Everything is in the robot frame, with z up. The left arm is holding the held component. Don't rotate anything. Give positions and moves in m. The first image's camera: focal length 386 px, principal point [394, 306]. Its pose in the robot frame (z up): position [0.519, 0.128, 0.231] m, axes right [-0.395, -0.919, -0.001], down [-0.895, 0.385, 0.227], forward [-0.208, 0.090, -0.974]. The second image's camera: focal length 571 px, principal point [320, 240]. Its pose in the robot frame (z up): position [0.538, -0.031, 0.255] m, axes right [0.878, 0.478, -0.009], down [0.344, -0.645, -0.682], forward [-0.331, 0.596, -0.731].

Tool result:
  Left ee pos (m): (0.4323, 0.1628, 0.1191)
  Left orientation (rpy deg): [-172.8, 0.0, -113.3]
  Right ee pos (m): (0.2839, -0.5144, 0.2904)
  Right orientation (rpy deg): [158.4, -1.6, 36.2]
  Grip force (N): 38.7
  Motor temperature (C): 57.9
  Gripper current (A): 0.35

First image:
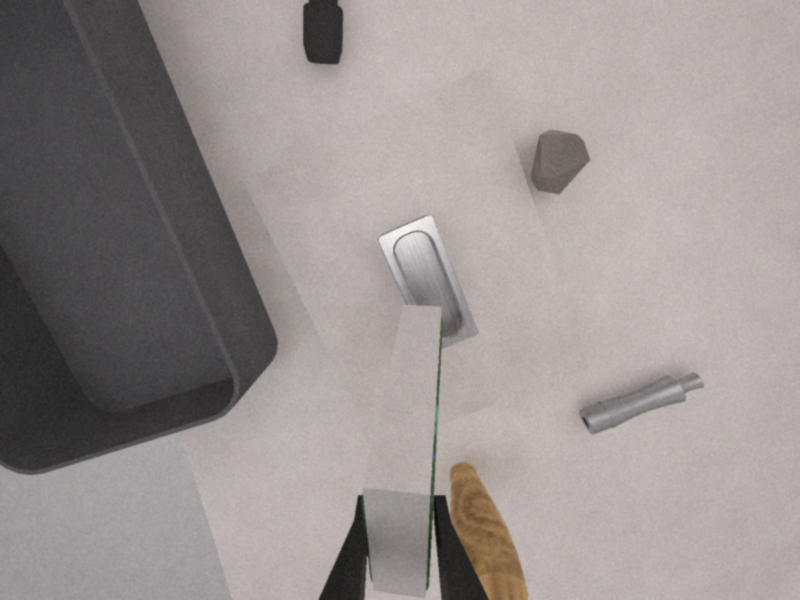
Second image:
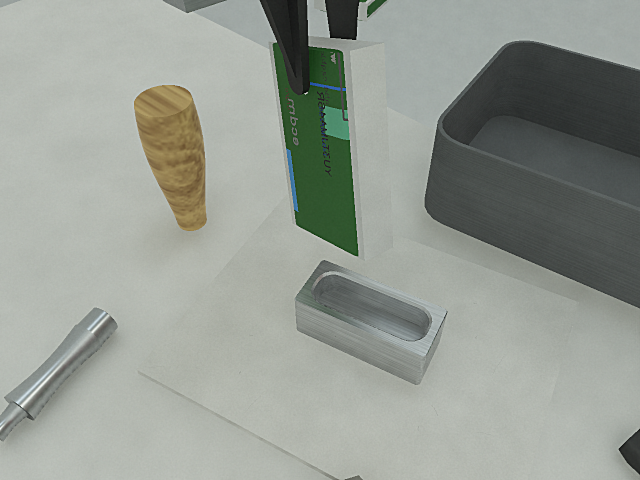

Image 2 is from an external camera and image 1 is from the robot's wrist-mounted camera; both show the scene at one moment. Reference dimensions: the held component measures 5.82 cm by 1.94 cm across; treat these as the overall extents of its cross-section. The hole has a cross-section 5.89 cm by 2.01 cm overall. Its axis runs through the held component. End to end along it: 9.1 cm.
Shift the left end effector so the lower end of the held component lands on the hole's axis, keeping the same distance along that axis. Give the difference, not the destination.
(0.0260, -0.0170, 0.0000)

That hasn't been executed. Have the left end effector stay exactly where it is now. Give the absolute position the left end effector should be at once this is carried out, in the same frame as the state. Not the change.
(0.4323, 0.1628, 0.1191)

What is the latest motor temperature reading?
57.9 C
